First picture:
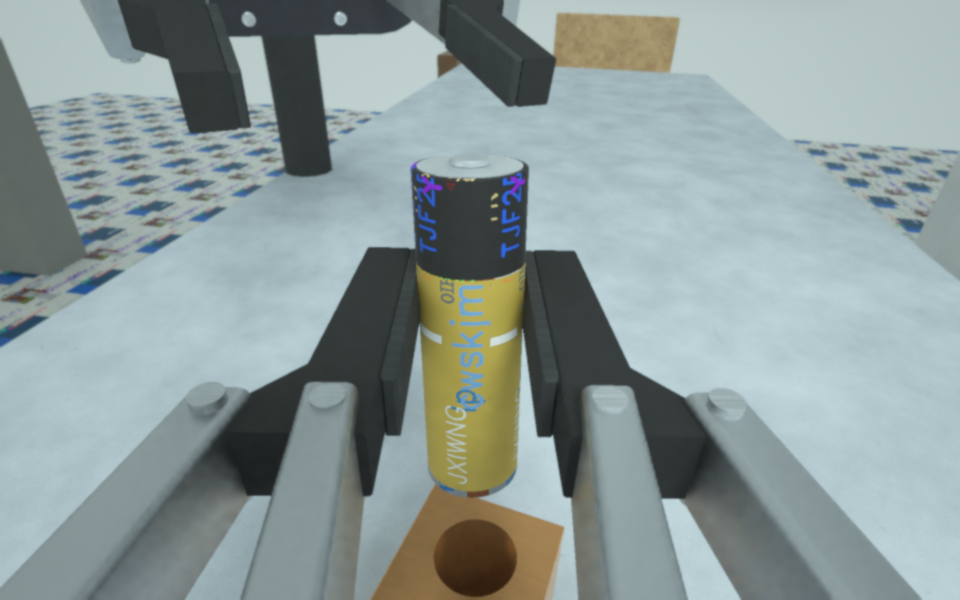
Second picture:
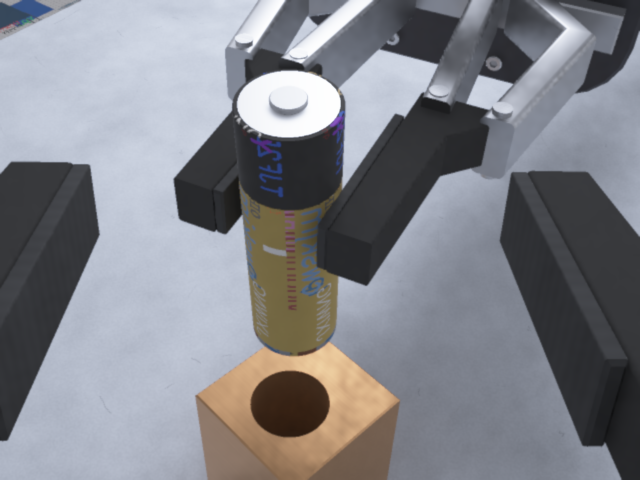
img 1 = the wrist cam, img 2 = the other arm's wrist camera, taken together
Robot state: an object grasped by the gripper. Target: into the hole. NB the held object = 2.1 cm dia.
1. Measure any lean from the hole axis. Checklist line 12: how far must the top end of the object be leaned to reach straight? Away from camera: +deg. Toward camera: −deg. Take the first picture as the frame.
-5°

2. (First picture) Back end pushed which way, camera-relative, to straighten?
Toward the camera.

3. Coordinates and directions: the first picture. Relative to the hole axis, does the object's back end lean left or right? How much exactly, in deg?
1° left

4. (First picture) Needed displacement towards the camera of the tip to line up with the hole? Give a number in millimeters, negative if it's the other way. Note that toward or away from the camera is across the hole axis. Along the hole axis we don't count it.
-0.3

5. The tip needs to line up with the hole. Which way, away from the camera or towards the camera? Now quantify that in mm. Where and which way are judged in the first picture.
0.3 mm away
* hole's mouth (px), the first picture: [475, 555]
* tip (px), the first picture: [472, 464]
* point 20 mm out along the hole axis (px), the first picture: [476, 507]
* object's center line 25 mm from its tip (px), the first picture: [471, 375]
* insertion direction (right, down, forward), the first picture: [-0.03, 0.86, 0.52]
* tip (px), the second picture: [294, 321]
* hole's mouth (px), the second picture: [290, 402]
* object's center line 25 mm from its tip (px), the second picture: [293, 258]
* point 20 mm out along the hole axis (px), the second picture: [290, 359]
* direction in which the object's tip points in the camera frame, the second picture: [-0.01, 0.66, 0.76]
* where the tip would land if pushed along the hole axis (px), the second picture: [294, 403]
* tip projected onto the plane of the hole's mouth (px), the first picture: [470, 556]
